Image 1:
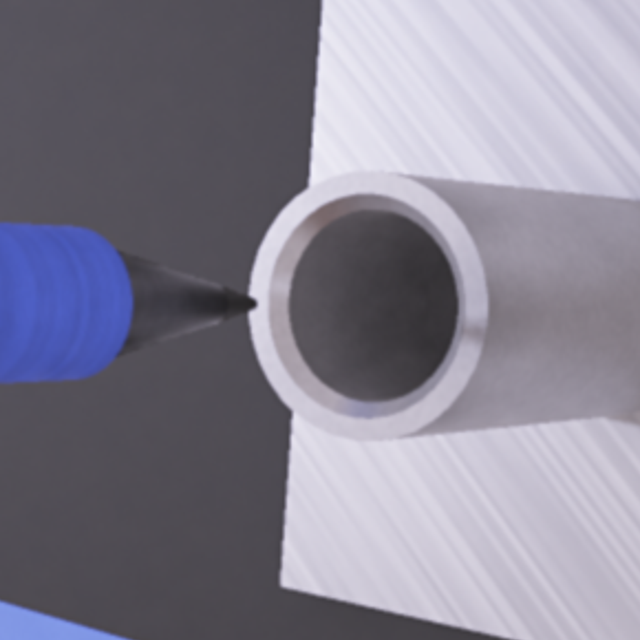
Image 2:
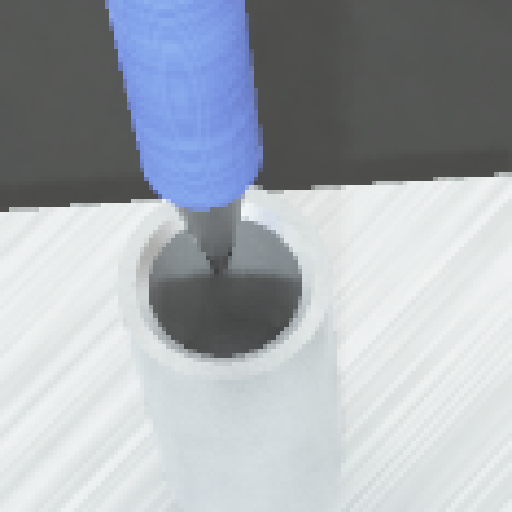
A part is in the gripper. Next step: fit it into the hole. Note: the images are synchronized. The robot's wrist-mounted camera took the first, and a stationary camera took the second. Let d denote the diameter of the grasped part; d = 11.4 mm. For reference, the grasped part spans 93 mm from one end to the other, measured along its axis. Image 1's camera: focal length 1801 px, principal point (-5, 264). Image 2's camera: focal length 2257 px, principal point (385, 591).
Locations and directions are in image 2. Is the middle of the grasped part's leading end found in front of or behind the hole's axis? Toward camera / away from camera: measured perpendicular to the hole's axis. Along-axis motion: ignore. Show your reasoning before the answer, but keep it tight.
Image 2: leading end at (221, 271), hole at (224, 280)
Image 1: leading end at (252, 303), hole at (362, 305)
Let g be the gap along the axis, d the offset away from image 2's camera, and s the offset to the right in image 2
s ≈ -0.2 mm
In image 2 it looks 1.0 mm out along the axis: 0.45 g + 0.89 d = 1.0
In image 1 it looks 9.1 mm out along the axis: 0.51 g - 0.86 d - 0.01 s = 9.1
Solving: g = 10.7 mm, d = -4.3 mm
Answer: In front
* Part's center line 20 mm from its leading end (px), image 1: (103, 303)
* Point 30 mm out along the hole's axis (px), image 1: (153, 305)
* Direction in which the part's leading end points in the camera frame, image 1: [0.67, 0.02, 0.74]
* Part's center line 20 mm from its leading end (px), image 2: (205, 175)
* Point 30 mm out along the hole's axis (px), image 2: (201, 139)
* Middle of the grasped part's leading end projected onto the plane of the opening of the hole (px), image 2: (228, 316)
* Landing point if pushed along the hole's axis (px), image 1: (320, 304)
